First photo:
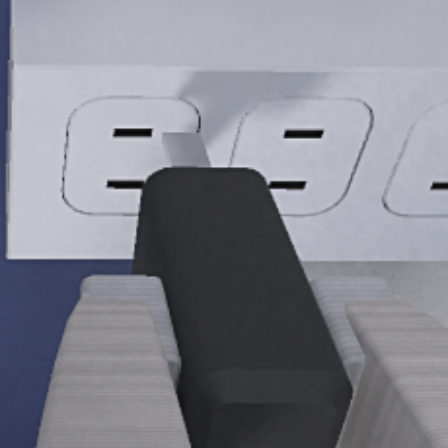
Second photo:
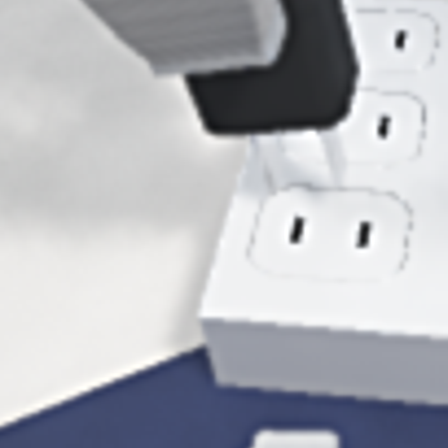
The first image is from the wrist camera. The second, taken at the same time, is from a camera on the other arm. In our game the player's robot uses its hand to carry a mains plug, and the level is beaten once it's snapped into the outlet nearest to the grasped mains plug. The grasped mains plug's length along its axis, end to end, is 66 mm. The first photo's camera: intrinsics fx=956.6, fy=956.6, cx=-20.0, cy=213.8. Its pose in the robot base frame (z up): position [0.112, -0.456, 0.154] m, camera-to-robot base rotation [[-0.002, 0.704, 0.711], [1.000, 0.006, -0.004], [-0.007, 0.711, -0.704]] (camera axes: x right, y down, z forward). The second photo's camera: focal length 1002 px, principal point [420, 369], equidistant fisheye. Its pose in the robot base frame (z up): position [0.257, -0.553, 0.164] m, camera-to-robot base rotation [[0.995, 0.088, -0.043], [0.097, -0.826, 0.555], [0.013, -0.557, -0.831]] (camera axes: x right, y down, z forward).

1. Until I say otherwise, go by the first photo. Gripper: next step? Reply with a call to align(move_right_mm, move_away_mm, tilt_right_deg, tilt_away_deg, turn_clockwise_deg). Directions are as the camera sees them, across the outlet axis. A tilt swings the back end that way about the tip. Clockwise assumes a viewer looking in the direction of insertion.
align(-8.0, 2.8, -2, 9, 0)
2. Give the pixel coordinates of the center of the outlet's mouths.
[128, 159]
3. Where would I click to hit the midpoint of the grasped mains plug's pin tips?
[176, 166]
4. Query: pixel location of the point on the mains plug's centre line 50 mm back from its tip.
[234, 371]
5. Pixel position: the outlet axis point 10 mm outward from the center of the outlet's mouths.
[134, 197]
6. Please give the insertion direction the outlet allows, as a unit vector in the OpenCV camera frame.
[0.01, -0.71, 0.70]
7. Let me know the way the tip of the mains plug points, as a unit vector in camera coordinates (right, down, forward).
[0.01, -0.58, 0.81]
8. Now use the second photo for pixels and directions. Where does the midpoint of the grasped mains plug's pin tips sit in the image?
[309, 178]
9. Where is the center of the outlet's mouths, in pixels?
[330, 232]
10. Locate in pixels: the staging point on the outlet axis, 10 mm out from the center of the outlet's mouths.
[327, 195]
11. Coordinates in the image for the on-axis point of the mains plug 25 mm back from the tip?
[275, 77]
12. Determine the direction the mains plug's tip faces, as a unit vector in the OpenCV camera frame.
[0.15, 0.56, 0.81]
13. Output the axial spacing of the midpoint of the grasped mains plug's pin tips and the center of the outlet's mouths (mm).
7.1 mm
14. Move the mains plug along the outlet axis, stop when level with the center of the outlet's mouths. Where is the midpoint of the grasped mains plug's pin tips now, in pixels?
[311, 203]
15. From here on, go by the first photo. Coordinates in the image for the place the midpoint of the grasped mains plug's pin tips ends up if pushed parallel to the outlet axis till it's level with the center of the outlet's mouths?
[170, 139]
